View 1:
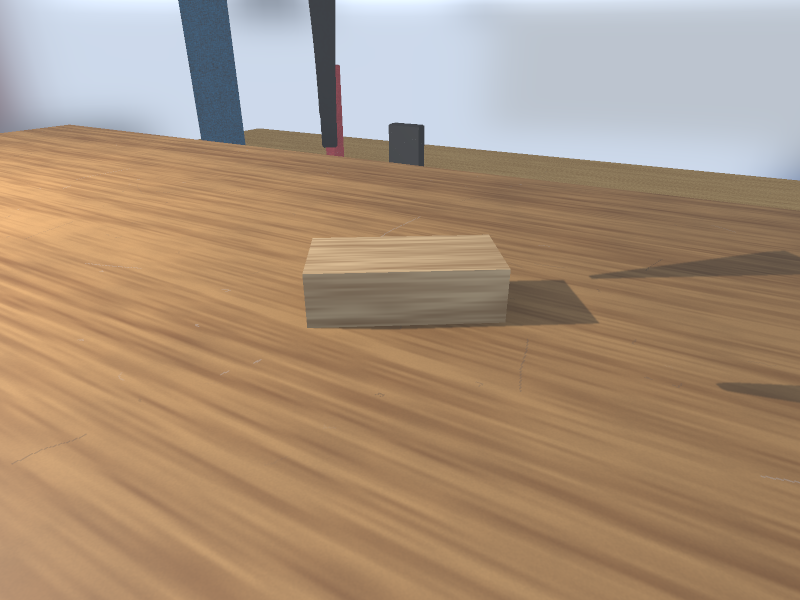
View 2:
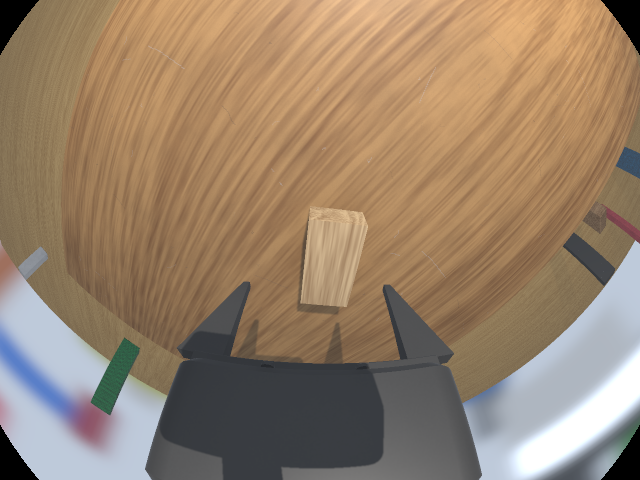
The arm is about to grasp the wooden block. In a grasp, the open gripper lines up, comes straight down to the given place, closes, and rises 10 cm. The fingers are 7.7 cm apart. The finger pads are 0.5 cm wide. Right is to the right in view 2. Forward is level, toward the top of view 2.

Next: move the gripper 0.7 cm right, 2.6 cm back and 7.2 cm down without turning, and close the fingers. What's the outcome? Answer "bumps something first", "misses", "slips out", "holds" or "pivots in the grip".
holds

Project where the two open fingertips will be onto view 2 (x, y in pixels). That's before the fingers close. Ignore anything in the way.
[282, 252] and [368, 254]
